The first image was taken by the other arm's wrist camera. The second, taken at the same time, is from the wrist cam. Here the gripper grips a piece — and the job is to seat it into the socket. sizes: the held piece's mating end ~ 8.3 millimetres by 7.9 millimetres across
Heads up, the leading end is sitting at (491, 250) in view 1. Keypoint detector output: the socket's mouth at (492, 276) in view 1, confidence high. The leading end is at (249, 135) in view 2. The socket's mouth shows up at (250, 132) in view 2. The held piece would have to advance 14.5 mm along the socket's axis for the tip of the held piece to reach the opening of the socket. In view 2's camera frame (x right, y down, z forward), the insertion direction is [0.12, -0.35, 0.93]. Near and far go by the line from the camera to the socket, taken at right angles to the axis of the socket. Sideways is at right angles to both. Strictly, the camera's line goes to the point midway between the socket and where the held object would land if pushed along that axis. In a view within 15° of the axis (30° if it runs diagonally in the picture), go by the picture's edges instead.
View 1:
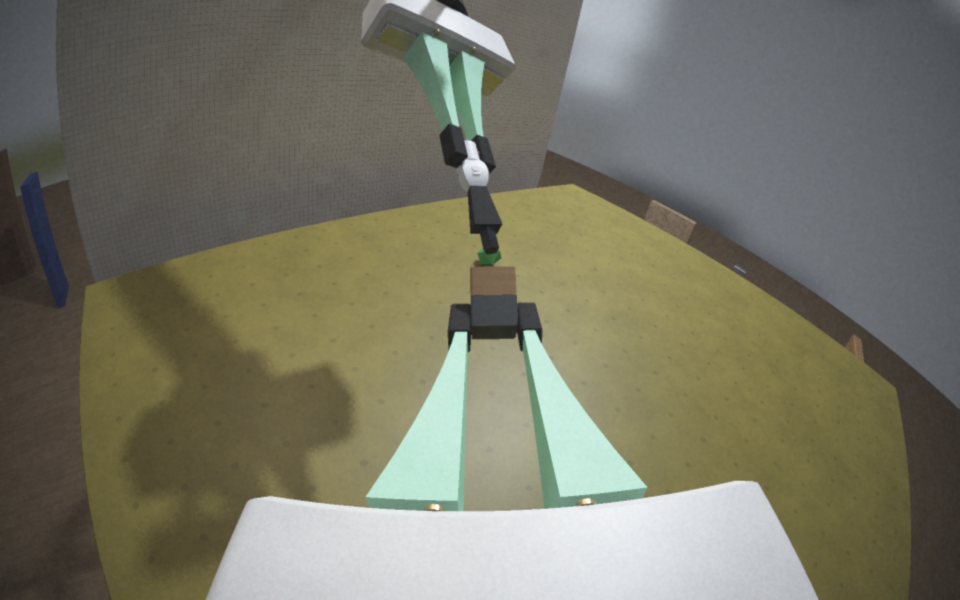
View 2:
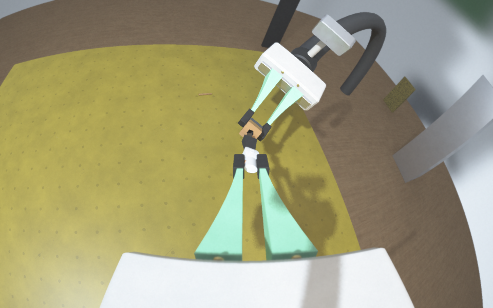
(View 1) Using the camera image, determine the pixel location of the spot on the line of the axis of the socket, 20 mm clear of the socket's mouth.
(491, 241)
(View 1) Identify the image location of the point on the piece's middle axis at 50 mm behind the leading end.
(474, 177)
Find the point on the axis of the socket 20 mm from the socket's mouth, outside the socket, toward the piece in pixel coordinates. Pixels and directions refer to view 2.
(248, 137)
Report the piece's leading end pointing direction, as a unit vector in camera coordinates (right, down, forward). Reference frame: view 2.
[-0.01, -0.45, 0.89]
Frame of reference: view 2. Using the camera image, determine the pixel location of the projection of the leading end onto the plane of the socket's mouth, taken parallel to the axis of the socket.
(250, 132)
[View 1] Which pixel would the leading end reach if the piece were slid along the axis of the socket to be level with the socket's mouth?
(492, 276)
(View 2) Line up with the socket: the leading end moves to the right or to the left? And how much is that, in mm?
0.0 mm
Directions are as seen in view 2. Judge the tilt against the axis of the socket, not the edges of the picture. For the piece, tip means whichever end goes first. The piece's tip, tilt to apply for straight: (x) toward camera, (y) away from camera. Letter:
y
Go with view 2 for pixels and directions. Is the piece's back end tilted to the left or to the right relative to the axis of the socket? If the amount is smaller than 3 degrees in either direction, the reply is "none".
Right
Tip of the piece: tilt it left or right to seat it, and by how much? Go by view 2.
Right by 9°
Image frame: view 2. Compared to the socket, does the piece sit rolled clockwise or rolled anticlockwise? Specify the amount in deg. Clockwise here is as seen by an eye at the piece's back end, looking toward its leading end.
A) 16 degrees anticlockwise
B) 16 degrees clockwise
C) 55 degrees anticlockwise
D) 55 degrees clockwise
A
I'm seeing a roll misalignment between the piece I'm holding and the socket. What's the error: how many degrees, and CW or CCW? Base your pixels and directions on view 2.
16° CCW
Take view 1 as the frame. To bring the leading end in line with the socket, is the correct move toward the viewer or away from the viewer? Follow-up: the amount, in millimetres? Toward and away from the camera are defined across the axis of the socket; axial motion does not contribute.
Away, 0.1 mm
